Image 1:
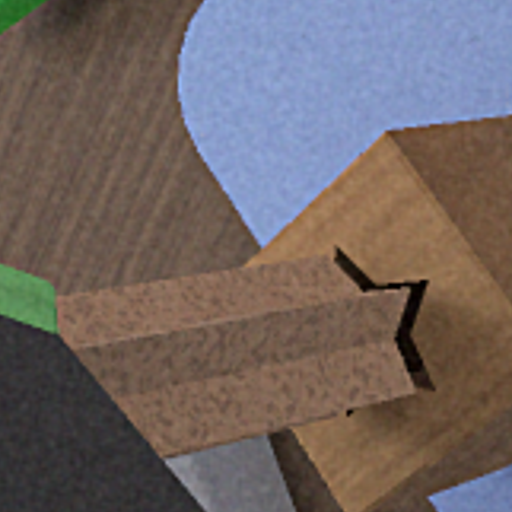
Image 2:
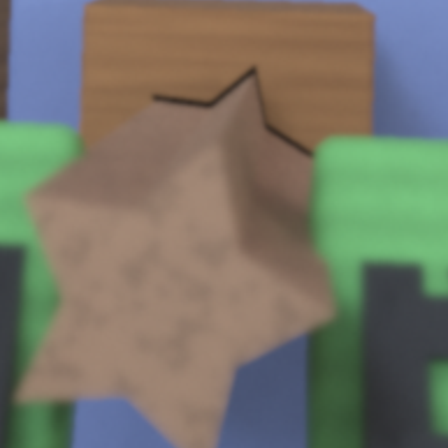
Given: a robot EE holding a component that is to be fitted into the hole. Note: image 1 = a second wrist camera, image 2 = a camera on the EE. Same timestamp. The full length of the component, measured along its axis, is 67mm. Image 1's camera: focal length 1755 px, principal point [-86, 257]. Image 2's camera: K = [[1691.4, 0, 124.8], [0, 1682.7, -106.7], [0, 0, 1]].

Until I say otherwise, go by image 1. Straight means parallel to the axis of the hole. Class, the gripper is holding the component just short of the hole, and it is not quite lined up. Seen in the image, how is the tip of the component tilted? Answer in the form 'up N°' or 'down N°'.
down 2°
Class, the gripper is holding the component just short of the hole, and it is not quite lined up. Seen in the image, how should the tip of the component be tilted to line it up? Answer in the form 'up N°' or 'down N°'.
up 2°
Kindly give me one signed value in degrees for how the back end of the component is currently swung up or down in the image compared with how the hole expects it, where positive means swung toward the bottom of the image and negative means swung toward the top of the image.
-2°
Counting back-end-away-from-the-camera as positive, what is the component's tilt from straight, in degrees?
2 degrees
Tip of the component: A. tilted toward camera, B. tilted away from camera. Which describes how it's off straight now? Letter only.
A
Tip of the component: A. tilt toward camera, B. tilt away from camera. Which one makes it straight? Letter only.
B
